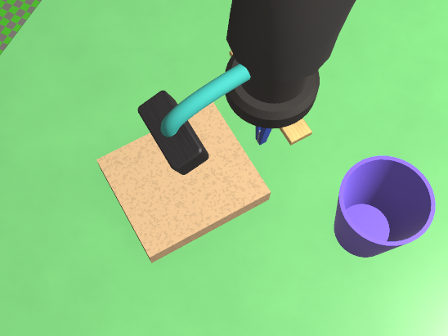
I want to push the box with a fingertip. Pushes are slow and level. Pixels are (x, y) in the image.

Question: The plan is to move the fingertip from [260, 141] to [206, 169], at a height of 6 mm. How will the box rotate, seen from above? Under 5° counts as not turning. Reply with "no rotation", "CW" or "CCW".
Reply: no rotation
